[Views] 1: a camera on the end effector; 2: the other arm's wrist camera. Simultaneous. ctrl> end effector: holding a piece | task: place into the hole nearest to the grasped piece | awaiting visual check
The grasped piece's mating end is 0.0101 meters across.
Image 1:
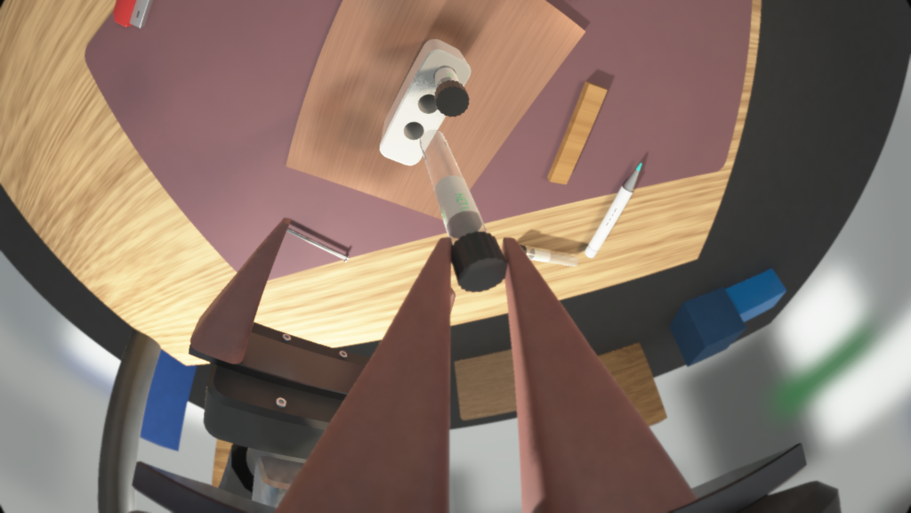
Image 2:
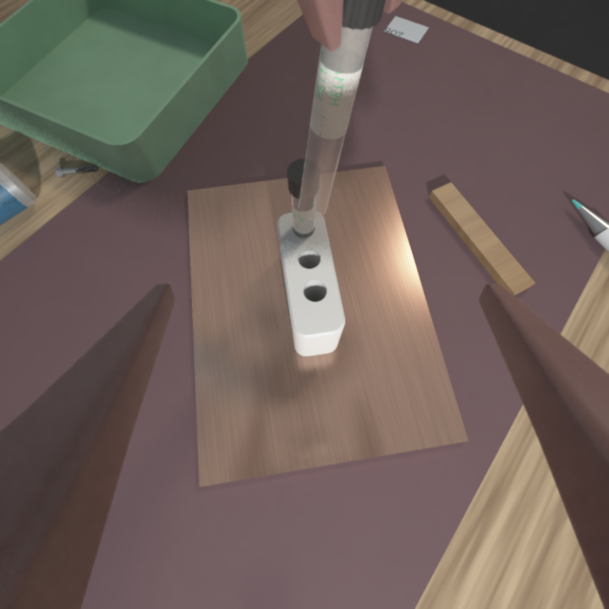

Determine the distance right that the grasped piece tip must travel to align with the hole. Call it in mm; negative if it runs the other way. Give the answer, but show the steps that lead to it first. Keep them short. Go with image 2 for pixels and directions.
Leading end at (312, 209), hole at (309, 258)
Gap along the axis ≈ 38.7 mm
Pushed straight in, it lands at (310, 260)
Its miss has a component of 1.4 px right
Scale that way ≈ 2.15 px/mm
Offset = 1.4 / 2.15 = 0.7 mm
Answer: -0.7

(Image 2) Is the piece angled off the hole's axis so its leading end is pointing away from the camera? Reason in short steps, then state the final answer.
If it were straight, the piece would be seen about 36° from end-on
It's seen about 41° from end-on
Its rear end leans 41 - 36 = 5° away from the camera, so its leading end points towards the camera
Answer: No

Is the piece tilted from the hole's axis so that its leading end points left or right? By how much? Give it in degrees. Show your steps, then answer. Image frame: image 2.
Leading end at (312, 209)
50 mm back along its center line: (340, 65)
If it were straight, that would be at (316, 73)
The difference has a component of 24.4 px right
At about 4.38 px/mm, that's 24.4 / 4.38 = 5.6 mm
Its rear end leans asin(5.6 / 50) = 6° that way, so its leading end points left
Answer: Left, 6°
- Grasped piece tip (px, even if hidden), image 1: (431, 139)
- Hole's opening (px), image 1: (428, 104)
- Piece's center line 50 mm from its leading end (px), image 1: (463, 222)
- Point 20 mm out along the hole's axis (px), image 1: (430, 119)
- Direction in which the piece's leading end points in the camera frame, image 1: [-0.23, -0.72, 0.65]
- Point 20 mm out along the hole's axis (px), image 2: (309, 235)
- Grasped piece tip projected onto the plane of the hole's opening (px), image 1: (428, 106)

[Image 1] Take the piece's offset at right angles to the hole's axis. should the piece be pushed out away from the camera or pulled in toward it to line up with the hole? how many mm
pulled in toward the camera, 1.2 mm

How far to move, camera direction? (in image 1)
1.2 mm toward the camera.
